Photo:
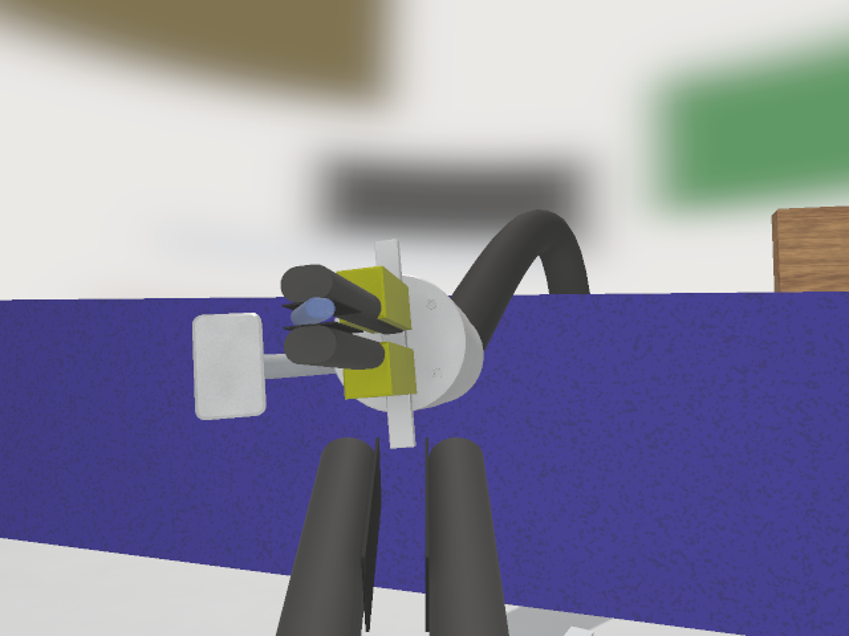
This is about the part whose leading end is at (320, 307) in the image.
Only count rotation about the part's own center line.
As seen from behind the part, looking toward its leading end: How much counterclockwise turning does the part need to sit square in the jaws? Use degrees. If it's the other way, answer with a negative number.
-6
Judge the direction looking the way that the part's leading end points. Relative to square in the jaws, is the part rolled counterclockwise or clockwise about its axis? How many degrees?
Counterclockwise, 6 deg
